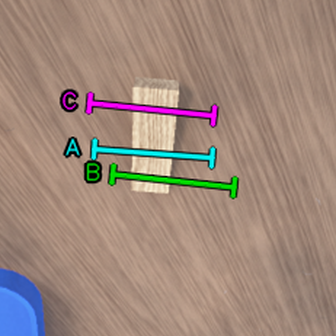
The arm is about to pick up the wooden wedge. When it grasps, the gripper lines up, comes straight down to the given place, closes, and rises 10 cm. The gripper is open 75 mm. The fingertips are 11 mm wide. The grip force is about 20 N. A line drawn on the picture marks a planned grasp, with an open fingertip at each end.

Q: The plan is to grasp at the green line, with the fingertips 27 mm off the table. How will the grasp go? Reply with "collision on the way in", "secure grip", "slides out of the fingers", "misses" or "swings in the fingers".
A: misses
